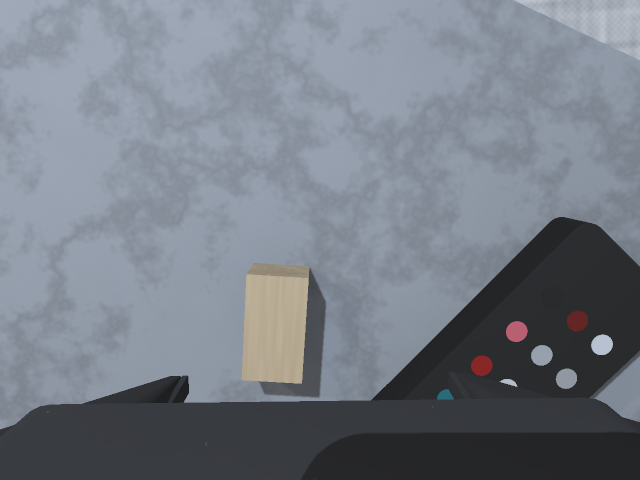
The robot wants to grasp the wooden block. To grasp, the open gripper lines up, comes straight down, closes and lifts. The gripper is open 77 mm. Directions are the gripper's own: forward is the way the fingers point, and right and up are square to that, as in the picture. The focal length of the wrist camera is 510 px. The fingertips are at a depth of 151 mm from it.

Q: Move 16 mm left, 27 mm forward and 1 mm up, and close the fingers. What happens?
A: It's held firmly, and lifts cleanly.

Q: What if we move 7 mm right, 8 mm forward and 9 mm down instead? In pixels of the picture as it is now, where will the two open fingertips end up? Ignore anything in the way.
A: (218, 399) and (461, 396)

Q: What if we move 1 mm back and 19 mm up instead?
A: (184, 323) and (451, 320)
